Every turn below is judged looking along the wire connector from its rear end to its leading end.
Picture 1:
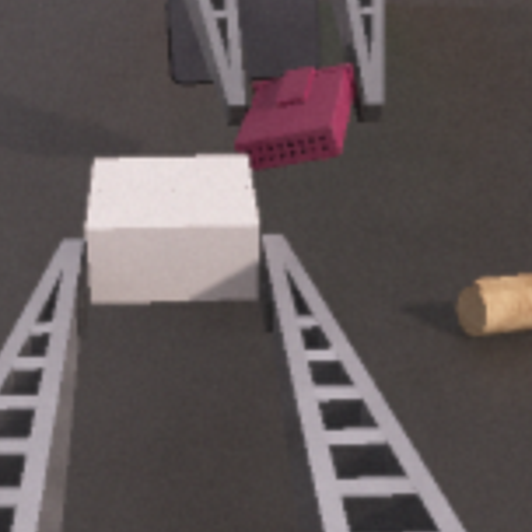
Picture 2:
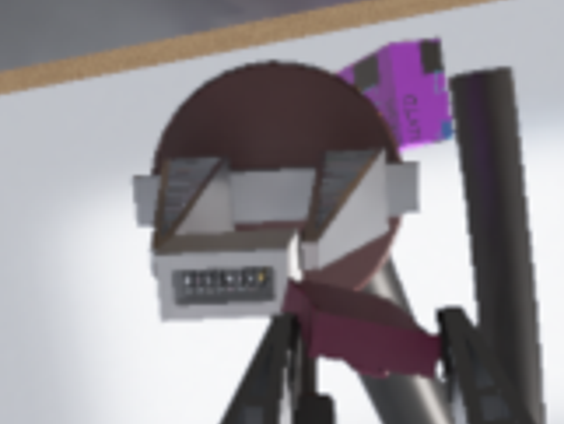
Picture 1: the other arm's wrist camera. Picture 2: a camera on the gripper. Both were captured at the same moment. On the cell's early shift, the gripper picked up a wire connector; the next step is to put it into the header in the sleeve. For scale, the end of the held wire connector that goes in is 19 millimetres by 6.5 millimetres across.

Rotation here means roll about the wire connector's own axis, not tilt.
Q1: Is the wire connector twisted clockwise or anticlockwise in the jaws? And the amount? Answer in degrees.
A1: 17.4° clockwise

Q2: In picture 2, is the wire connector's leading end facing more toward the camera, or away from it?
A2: away
